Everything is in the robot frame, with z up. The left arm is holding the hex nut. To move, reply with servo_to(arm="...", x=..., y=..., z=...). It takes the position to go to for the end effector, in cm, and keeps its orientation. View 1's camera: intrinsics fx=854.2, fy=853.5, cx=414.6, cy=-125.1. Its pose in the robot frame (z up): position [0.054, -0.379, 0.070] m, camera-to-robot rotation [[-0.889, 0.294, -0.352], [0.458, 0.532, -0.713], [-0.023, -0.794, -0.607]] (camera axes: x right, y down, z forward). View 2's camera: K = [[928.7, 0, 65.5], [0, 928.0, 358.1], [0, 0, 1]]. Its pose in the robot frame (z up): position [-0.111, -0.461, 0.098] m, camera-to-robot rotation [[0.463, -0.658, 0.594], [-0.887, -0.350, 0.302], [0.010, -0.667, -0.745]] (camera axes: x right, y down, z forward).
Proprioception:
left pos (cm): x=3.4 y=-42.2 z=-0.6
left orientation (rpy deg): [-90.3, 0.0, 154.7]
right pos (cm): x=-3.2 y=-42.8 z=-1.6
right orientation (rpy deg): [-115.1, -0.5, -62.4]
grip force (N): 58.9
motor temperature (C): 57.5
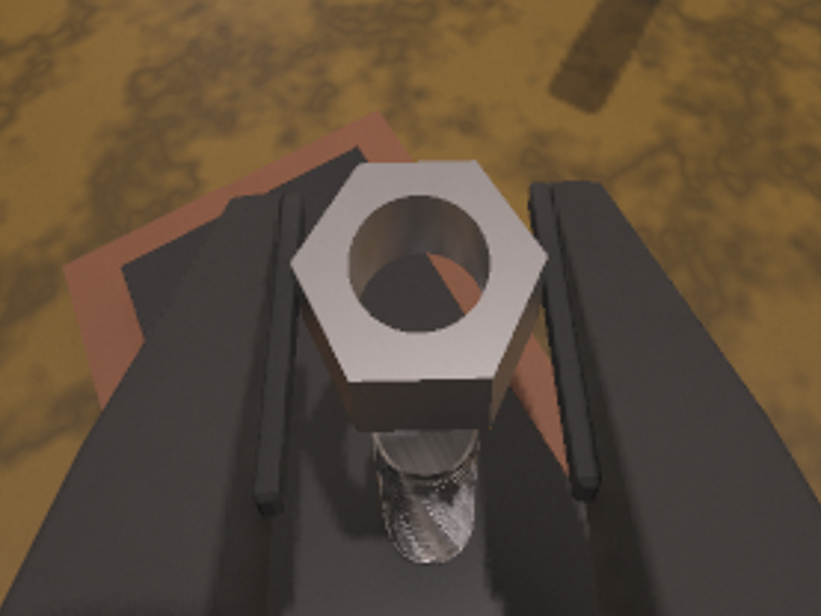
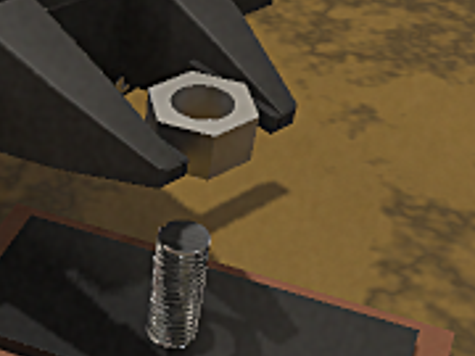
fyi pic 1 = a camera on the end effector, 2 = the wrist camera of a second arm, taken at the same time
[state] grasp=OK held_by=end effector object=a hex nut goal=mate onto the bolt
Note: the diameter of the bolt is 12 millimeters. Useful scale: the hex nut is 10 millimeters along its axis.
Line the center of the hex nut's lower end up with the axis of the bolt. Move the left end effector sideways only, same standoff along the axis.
servo_to(arm="left", x=3.4, y=-42.2, z=-0.6)
